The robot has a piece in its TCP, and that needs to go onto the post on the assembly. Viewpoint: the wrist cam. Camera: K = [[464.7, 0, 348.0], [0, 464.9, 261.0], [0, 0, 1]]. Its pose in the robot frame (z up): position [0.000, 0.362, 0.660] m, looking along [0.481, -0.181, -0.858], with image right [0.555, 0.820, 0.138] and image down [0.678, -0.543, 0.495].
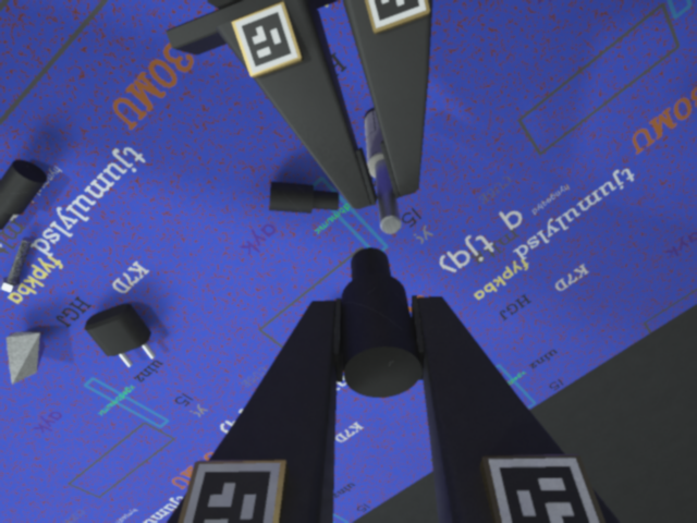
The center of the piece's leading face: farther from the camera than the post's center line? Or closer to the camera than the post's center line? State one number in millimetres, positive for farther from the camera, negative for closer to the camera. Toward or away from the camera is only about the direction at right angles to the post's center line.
5.8
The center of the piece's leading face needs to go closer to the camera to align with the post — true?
yes
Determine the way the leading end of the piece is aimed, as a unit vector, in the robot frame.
[-0.04, 0.15, -0.99]
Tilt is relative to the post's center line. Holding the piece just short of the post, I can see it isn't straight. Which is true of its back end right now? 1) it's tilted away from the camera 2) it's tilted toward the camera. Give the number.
1
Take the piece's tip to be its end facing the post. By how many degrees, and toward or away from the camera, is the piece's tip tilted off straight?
1.6 degrees, toward the camera.
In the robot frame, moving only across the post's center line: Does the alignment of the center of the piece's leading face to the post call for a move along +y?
yes
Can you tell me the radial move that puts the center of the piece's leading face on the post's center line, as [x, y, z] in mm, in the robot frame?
[-1.6, 9.7, 1.7]
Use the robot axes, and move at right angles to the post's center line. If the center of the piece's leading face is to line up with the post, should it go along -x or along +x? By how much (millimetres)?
-x, 1.6 mm
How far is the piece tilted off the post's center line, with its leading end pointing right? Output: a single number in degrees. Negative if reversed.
-1.9
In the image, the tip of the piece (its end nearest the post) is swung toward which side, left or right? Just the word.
left
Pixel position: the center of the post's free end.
[390, 226]
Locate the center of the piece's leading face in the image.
[369, 262]
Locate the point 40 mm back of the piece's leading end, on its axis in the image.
[380, 357]
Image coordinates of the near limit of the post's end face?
[390, 218]
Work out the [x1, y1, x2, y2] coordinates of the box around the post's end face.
[382, 218, 399, 233]
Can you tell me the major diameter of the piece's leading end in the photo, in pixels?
38 px
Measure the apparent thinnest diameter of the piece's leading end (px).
30 px
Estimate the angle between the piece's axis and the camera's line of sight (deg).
37.3 degrees
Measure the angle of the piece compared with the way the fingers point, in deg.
4.5 degrees
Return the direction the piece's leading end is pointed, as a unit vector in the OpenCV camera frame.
[-0.03, -0.60, 0.80]
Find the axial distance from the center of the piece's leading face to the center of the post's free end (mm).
11.5 mm
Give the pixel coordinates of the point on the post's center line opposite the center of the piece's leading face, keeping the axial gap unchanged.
[393, 245]
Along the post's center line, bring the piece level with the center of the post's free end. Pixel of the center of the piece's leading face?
[368, 242]
